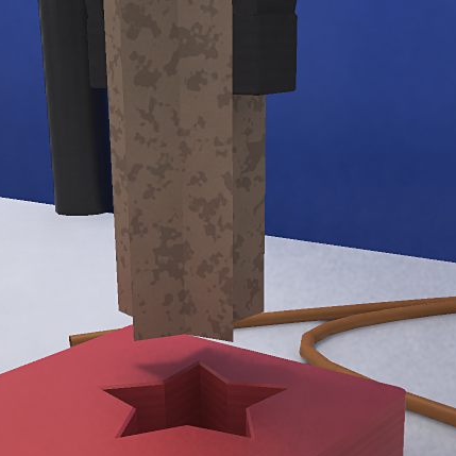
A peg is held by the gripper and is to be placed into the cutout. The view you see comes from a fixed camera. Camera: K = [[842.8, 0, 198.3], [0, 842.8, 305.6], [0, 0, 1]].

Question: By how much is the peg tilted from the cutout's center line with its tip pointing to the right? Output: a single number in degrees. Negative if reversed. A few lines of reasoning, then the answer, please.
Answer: Tip at [188, 319]
50 mm back along its center line: [184, 127]
If it were straight, that would be at [181, 127]
The difference has a component of 3.7 px to the right
At about 4.04 px/mm, that's 3.7 / 4.04 = 0.9 mm
Its top leans asin(0.9 / 50) = 1° that way, so its tip points to the left
Answer: -1
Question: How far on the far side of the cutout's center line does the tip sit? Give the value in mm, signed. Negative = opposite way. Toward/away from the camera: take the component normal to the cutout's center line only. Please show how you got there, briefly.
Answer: Tip at [188, 319], cutout at [191, 399]
Gap along the axis ≈ 14.6 mm
Pushed straight in, it lands at [190, 370]
Its miss has a component of 28.8 px further from the camera
Scale that way ≈ 1.48 px/mm
Offset = 28.8 / 1.48 = 19.5 mm
Answer: 19.5
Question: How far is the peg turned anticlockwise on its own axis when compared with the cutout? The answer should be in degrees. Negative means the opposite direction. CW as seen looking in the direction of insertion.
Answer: 0
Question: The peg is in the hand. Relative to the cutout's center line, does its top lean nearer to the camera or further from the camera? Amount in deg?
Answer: nearer, 1 deg
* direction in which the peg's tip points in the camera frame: [0.02, 0.95, 0.32]
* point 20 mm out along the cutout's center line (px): [188, 323]
